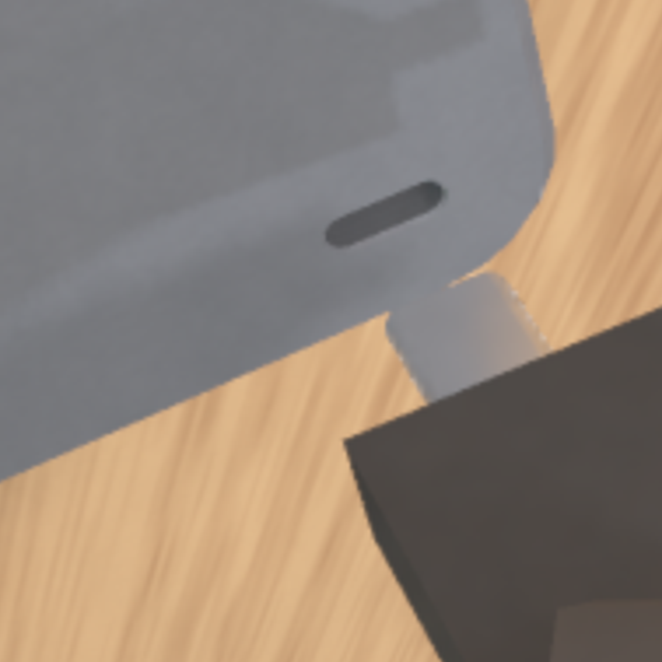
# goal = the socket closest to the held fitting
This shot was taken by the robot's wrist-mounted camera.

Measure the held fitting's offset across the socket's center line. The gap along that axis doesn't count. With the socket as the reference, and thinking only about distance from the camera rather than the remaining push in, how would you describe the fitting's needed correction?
Further from the camera
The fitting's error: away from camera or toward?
Toward the camera.
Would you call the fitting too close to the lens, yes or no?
Yes
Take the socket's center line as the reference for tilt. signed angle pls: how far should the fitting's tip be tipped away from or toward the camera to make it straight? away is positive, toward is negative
-4°
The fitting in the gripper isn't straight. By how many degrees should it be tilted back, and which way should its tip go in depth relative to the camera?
4°, tip toward the camera
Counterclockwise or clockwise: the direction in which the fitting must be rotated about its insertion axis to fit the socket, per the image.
counterclockwise
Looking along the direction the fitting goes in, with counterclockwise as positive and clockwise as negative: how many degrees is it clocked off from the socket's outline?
-4°
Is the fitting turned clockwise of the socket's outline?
Yes.
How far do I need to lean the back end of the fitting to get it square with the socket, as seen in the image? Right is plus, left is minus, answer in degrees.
-2°
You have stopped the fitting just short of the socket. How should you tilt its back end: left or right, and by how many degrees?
Left, 2°
